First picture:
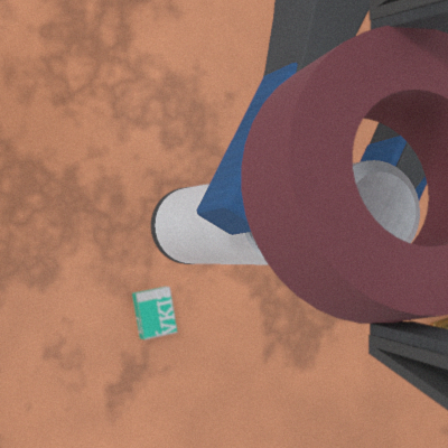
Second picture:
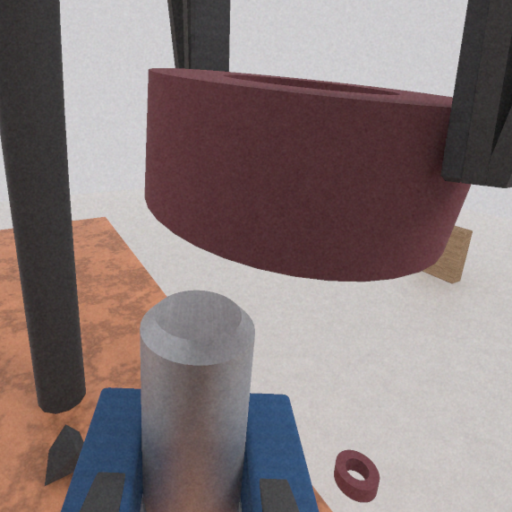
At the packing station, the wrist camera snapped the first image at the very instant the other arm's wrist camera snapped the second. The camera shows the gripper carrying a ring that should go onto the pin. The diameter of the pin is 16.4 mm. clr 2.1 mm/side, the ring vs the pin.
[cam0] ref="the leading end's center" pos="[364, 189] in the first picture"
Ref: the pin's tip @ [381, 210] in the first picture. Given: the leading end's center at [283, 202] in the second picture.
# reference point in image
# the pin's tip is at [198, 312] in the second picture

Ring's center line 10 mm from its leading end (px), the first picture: [401, 175]
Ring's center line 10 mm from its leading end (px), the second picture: [297, 129]
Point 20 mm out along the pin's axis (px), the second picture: [202, 173]
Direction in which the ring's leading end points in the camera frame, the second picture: [-0.09, 0.92, 0.39]
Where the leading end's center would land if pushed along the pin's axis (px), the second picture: [273, 301]
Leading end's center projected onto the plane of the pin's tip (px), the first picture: [315, 194]
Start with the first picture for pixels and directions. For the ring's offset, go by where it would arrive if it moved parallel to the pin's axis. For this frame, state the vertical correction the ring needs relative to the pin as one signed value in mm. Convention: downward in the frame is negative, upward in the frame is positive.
-3.5 mm
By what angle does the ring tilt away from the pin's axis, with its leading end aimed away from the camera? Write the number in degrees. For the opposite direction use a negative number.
-1
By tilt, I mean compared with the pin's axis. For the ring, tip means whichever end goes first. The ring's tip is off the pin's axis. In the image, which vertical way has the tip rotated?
Down
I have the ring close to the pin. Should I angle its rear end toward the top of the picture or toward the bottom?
Bottom
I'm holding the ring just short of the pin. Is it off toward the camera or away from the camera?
It's off toward the camera.
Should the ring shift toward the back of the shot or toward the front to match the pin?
Toward the back
